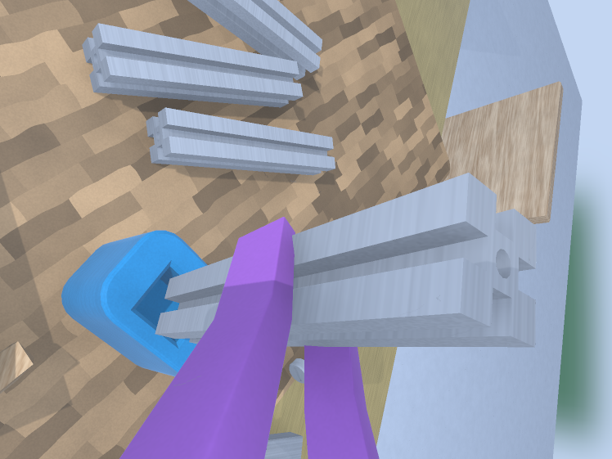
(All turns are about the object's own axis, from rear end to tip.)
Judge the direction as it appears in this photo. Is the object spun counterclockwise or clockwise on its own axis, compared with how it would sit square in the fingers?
Counterclockwise
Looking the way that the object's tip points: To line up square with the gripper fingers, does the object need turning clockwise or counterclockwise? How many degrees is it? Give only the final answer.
Clockwise, 23 degrees
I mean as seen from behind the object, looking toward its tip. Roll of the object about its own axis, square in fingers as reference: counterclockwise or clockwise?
Counterclockwise
